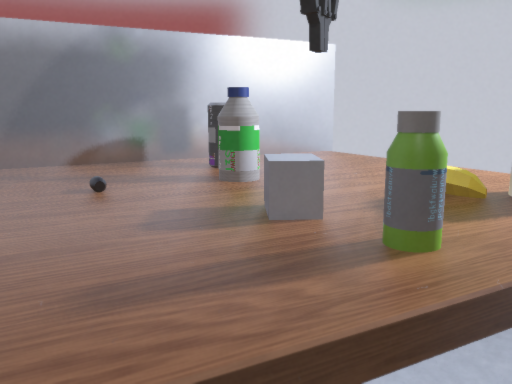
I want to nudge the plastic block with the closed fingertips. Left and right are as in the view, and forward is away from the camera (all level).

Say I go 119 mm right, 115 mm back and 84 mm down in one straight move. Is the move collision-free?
Yes
